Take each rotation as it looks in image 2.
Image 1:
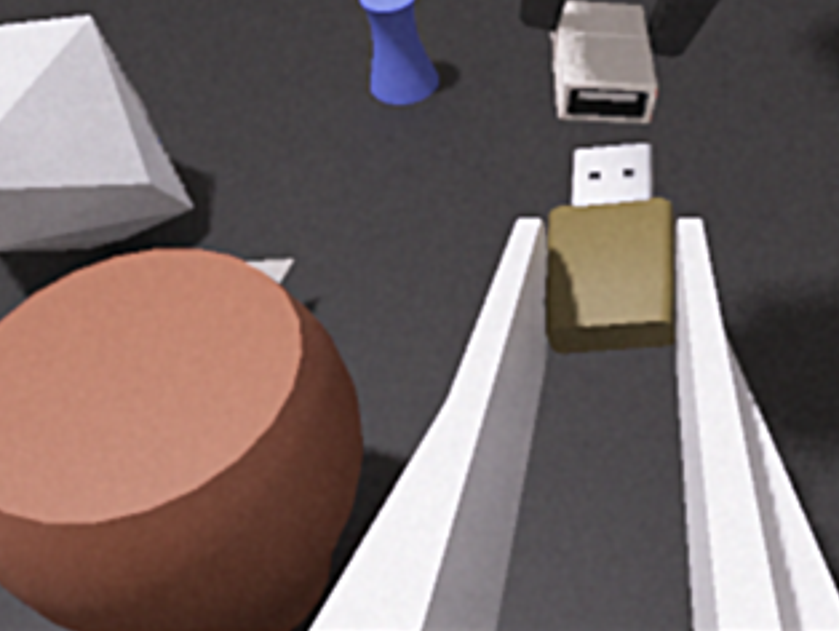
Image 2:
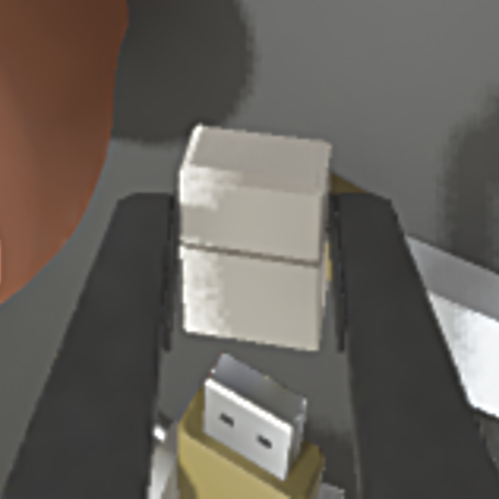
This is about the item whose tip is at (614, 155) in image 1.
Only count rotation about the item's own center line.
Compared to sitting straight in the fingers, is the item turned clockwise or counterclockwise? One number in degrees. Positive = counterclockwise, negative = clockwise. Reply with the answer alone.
-8

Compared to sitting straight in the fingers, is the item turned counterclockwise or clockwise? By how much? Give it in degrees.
clockwise, 8 degrees
